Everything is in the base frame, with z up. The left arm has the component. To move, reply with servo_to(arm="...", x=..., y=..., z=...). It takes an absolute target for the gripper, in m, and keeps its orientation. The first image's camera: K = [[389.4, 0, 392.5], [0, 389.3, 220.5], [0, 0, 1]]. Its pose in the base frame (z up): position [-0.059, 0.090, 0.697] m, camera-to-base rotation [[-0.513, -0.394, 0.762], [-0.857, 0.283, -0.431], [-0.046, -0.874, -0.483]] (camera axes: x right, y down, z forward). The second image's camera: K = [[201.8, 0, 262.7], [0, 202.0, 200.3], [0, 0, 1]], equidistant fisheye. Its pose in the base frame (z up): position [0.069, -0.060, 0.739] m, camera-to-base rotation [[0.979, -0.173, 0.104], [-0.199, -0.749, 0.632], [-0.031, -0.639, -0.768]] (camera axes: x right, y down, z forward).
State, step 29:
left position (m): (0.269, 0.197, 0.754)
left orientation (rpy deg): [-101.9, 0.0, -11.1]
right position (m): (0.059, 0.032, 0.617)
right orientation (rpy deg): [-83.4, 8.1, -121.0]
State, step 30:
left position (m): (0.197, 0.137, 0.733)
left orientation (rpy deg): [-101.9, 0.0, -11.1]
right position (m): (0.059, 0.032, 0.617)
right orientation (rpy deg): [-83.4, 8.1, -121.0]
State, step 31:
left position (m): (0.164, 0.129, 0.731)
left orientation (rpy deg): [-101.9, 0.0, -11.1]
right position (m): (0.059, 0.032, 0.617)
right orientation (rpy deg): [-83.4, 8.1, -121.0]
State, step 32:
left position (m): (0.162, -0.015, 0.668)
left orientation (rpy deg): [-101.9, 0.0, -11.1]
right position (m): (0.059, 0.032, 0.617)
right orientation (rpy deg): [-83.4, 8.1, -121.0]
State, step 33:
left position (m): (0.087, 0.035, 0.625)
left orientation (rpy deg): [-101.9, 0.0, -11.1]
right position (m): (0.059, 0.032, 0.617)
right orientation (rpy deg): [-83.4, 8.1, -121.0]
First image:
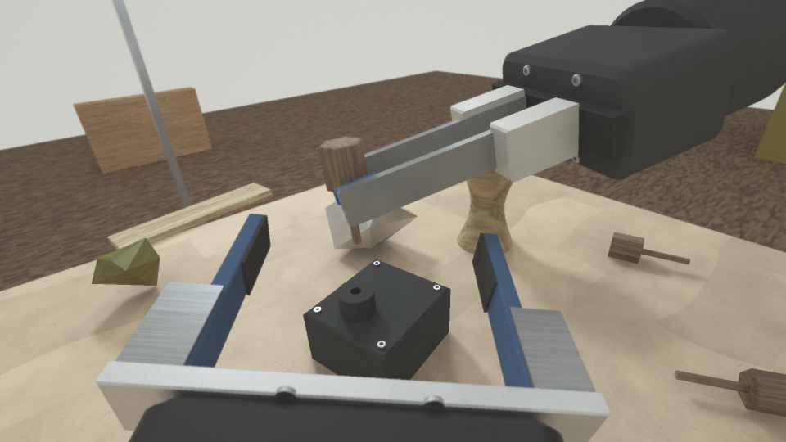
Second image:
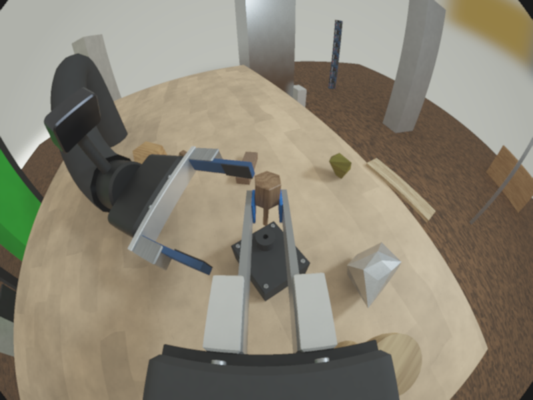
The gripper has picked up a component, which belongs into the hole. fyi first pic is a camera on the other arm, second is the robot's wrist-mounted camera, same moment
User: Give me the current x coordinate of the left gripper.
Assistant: 0.087 m
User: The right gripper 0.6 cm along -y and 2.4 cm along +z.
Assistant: servo_to(arm="right", x=0.059, y=0.026, z=0.641)
